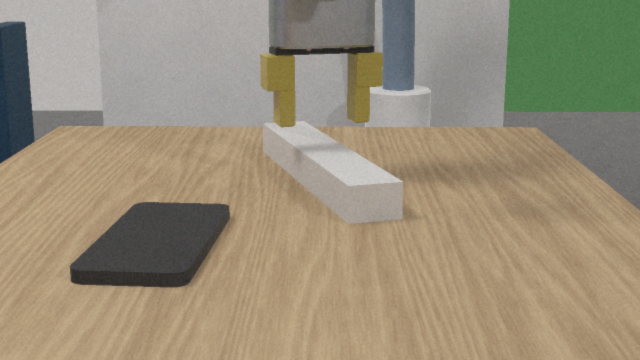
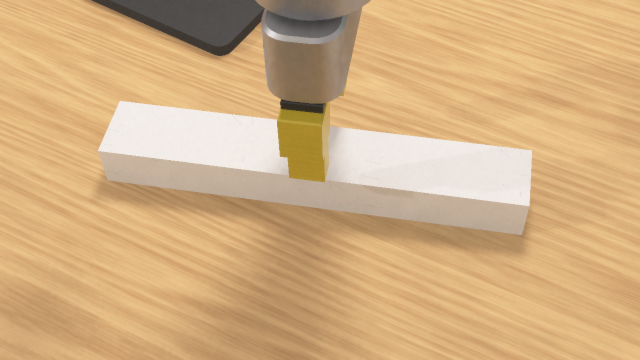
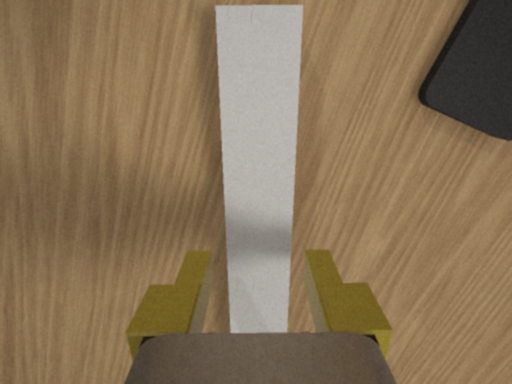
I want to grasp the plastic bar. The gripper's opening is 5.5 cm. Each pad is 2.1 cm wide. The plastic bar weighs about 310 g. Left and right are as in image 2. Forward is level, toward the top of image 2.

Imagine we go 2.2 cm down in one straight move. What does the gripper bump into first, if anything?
Nothing
